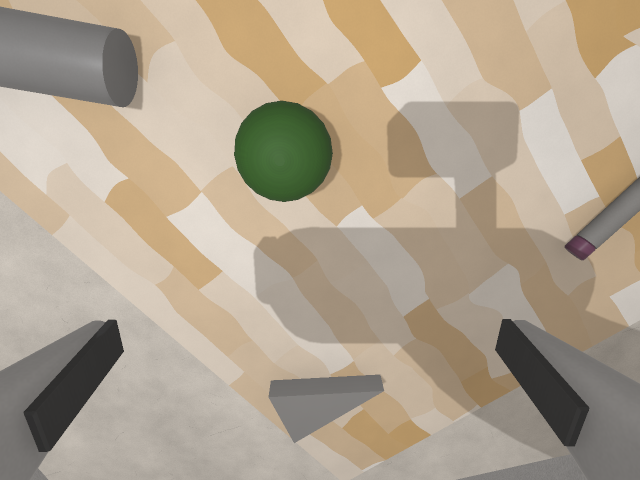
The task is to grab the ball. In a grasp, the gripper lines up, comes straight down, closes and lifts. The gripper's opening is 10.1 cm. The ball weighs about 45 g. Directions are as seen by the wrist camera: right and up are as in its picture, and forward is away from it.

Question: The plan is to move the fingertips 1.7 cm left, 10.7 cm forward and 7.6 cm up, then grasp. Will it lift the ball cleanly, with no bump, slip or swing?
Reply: Yes

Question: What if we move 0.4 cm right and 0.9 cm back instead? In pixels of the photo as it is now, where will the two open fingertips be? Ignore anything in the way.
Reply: [116, 345] and [532, 343]

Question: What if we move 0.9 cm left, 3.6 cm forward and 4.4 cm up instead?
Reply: [150, 187] and [425, 189]

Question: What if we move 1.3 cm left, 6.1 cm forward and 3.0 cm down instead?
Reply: [168, 367] and [399, 366]

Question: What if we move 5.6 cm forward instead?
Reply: [194, 299] and [432, 299]

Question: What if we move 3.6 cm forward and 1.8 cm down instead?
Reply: [176, 358] and [449, 356]

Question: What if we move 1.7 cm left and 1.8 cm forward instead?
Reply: [97, 319] and [415, 319]

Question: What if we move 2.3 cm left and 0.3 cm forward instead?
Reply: [41, 332] and [408, 331]
